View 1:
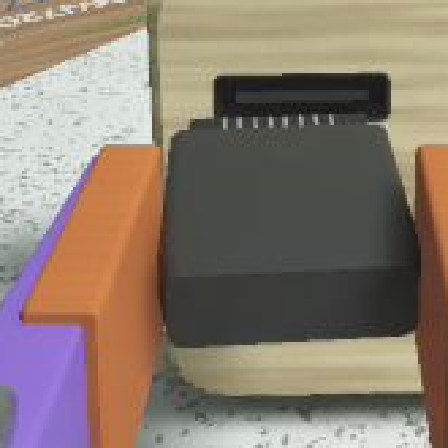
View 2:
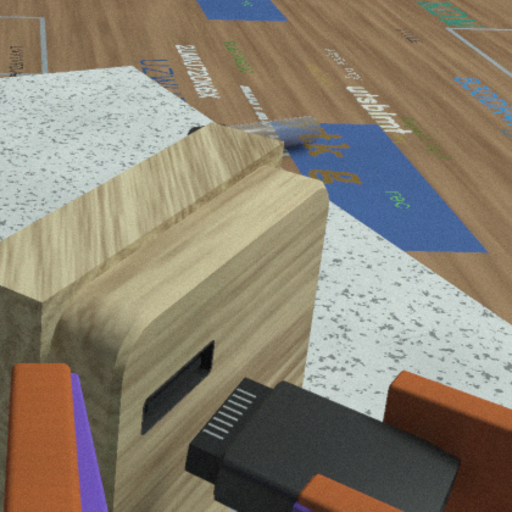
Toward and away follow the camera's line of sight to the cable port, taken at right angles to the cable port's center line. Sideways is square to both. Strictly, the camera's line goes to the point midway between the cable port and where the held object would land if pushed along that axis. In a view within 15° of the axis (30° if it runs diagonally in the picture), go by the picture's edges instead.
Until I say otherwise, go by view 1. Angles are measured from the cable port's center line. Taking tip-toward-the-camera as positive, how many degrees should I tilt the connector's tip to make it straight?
-4 degrees
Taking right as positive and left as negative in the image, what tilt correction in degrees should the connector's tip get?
4°
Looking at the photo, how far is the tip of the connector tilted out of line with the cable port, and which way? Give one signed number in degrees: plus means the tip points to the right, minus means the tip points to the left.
-4°
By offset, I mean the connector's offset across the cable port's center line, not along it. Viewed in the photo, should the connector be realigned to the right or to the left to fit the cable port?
Right
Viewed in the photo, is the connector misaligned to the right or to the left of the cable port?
Left
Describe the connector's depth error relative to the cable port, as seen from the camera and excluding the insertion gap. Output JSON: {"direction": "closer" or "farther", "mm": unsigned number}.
{"direction": "farther", "mm": 1.7}
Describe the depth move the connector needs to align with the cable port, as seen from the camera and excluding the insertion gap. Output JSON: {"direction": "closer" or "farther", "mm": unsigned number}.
{"direction": "closer", "mm": 1.7}
